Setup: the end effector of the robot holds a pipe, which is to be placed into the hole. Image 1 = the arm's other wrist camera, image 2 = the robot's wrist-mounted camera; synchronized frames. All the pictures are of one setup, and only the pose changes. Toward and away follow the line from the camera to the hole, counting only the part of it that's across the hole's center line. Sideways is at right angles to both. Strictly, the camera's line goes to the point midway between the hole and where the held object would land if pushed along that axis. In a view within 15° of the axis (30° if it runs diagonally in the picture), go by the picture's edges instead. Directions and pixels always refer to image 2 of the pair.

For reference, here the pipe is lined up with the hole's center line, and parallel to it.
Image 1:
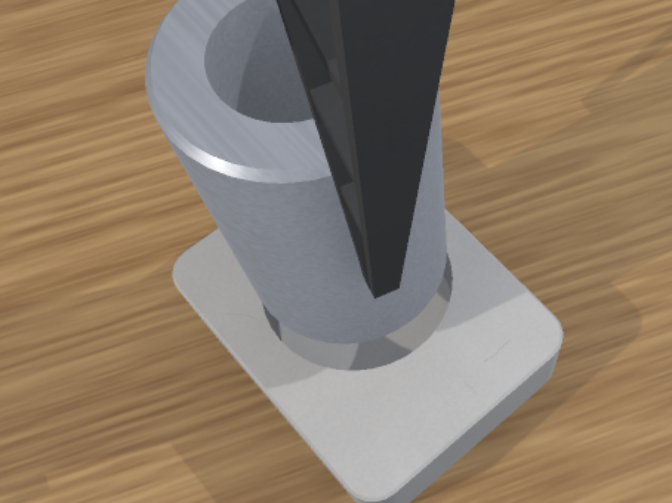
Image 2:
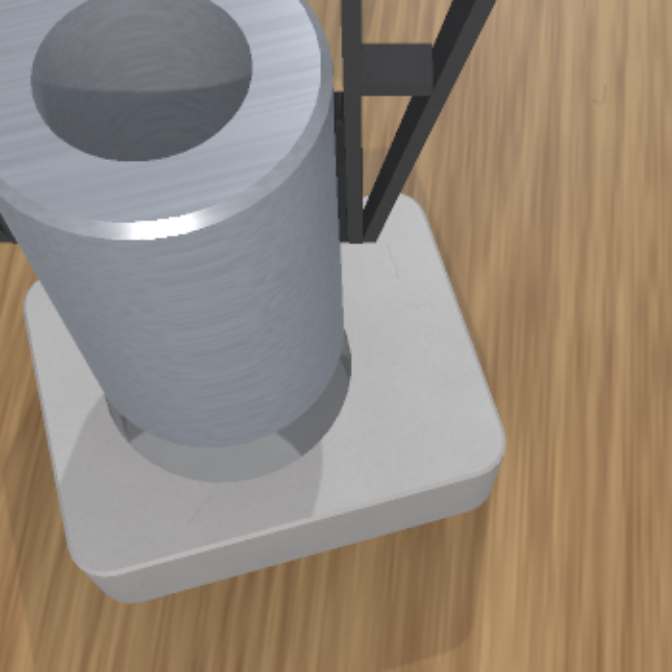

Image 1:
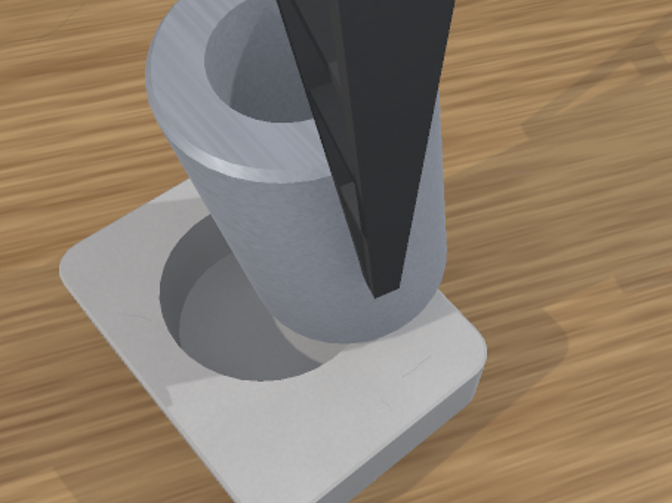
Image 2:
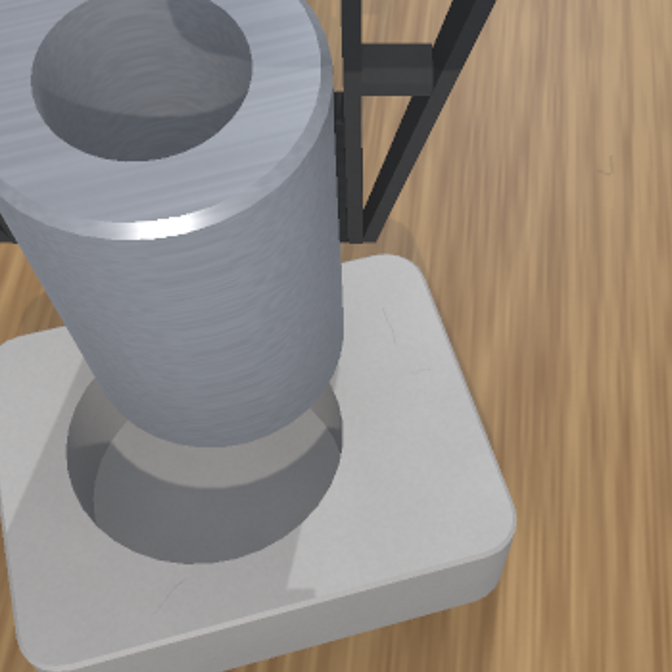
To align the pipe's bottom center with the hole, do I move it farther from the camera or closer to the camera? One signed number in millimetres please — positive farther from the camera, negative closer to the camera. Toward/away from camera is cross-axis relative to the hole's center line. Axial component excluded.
-16.2
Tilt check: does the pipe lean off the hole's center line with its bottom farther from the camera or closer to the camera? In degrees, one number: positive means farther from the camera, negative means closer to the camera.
6.6
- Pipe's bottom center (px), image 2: (216, 329)

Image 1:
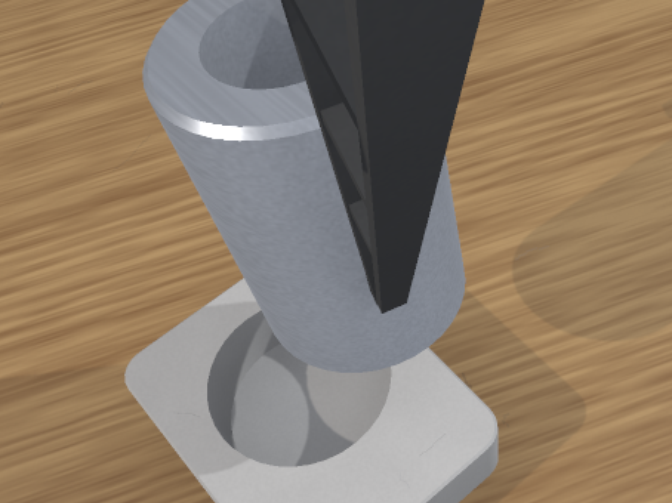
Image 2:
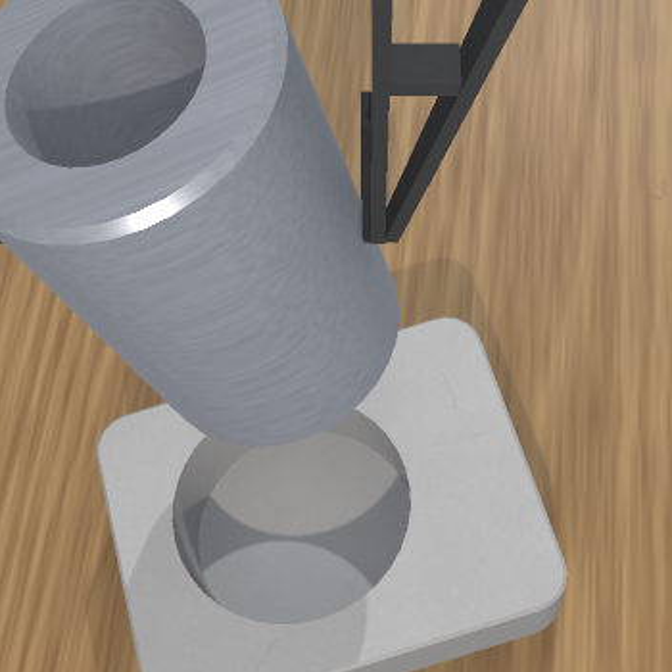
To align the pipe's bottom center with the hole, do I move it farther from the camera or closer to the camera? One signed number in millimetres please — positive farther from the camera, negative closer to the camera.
-17.5
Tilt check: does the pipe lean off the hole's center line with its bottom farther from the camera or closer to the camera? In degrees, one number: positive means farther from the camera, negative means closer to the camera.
-3.2
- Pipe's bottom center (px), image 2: (274, 327)

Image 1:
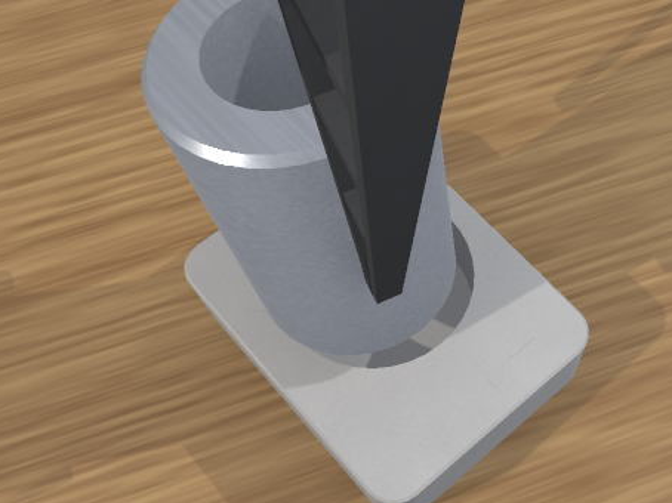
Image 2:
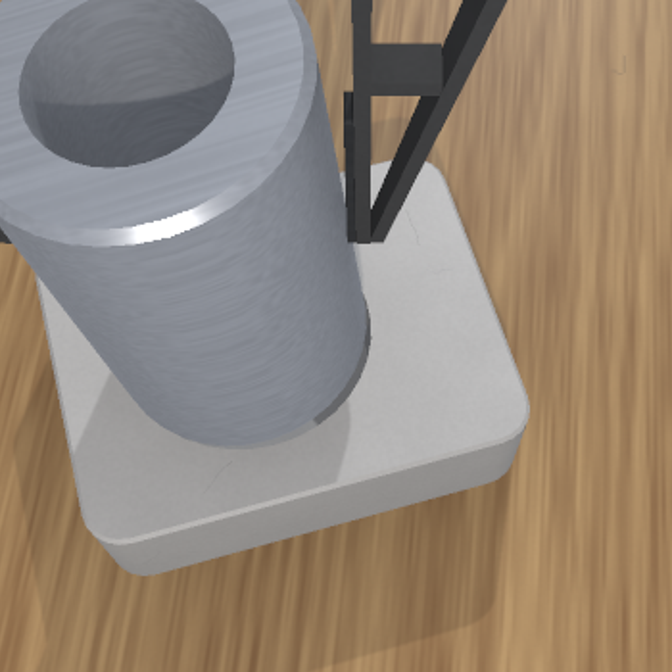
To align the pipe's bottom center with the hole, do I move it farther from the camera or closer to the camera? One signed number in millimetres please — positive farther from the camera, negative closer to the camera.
3.2
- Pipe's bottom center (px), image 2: (239, 327)

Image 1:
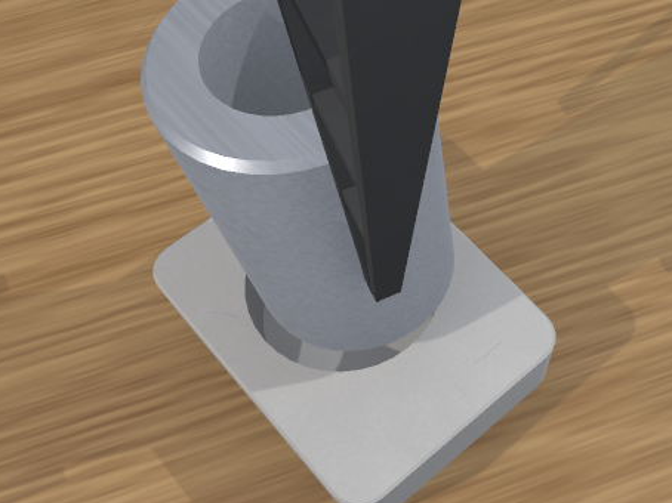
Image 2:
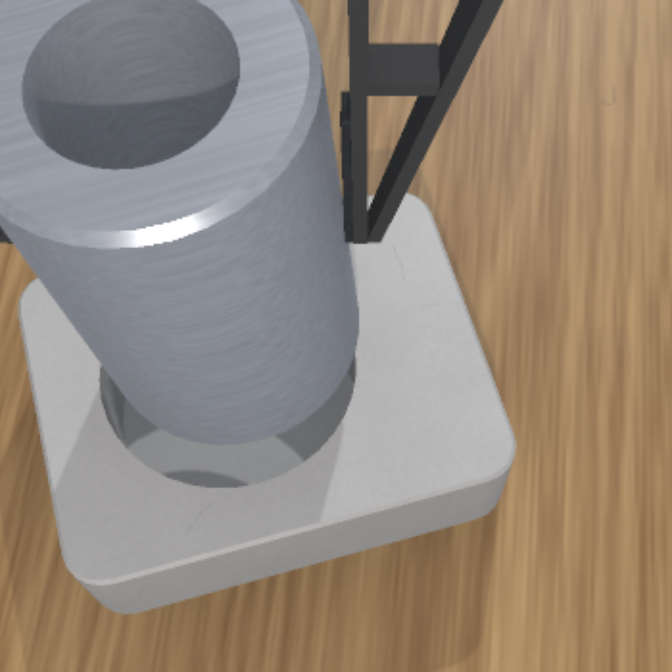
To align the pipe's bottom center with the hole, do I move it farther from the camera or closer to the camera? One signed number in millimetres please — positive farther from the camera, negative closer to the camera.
-2.6
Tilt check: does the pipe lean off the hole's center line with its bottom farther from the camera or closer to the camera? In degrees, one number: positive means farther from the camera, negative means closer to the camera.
1.2
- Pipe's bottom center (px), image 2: (232, 326)
